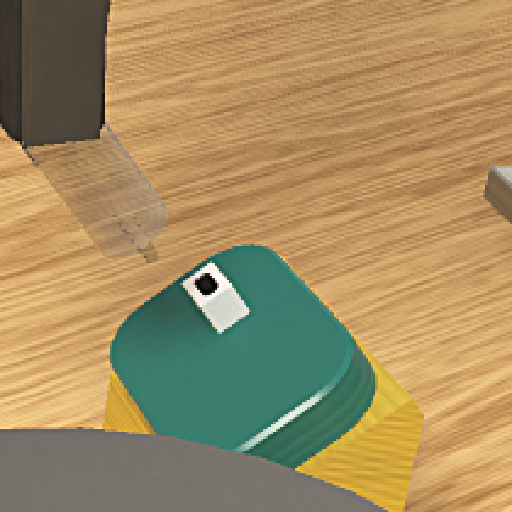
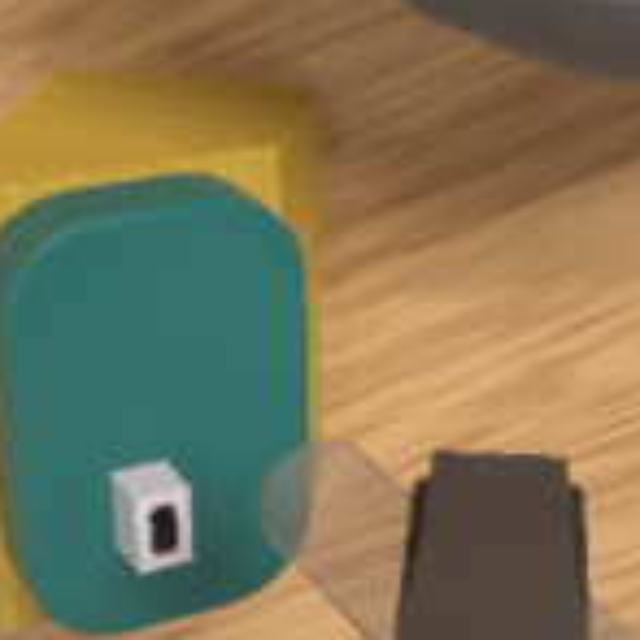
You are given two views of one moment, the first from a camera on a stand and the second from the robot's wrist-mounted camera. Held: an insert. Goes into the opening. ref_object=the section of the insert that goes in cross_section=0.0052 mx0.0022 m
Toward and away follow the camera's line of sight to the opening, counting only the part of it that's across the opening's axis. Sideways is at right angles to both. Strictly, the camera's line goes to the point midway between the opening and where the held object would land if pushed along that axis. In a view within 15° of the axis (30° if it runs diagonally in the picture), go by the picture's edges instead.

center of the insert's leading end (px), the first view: [150, 253]
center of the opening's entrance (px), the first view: [206, 284]
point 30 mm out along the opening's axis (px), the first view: [113, 152]
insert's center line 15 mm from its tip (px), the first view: [100, 183]
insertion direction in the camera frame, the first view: [0.59, 0.68, 0.44]
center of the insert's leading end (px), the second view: [292, 473]
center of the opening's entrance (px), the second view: [164, 530]
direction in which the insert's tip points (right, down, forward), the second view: [-0.56, -0.48, 0.68]
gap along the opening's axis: 21.0 mm
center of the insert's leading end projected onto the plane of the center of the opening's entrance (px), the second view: [199, 384]
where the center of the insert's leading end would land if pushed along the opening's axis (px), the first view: [217, 346]

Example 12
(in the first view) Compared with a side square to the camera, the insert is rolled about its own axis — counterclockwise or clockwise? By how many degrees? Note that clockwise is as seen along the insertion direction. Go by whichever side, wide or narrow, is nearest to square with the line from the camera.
Unclear from this view: somewhere between 22 deg clockwise and 11 deg counterclockwise. I'd look again from closer, or from another side.

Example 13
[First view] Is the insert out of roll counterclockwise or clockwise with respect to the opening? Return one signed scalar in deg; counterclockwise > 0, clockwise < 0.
-3

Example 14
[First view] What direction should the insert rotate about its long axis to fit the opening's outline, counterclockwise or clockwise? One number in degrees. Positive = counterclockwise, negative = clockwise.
3

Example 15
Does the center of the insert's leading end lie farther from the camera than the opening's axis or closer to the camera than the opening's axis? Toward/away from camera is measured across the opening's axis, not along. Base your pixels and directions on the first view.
closer

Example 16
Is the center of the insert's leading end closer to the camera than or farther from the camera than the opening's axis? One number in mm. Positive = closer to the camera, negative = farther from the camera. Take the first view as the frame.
16.1
